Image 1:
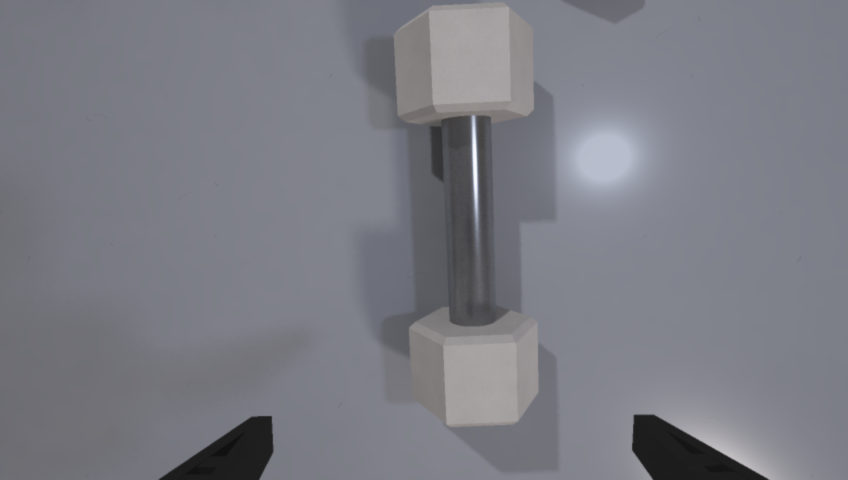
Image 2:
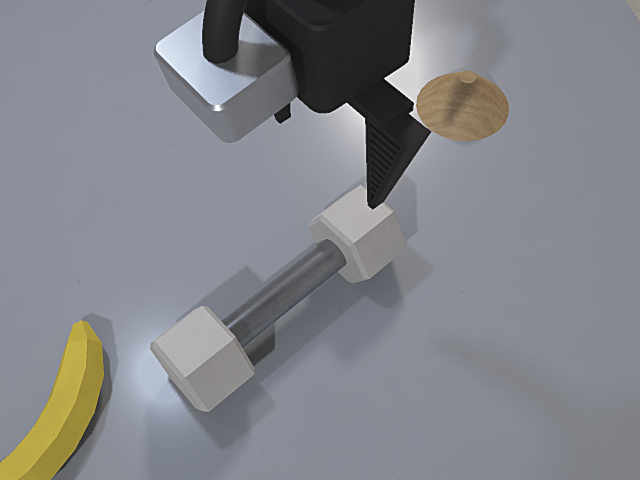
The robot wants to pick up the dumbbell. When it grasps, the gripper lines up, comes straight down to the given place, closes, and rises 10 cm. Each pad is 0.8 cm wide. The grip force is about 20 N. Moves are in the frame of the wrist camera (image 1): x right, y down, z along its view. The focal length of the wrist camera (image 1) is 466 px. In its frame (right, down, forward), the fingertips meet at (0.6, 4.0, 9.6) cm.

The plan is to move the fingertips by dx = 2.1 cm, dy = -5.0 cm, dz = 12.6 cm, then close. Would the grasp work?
No.

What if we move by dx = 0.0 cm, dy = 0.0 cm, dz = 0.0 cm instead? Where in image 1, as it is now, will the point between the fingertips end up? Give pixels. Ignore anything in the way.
(450, 433)
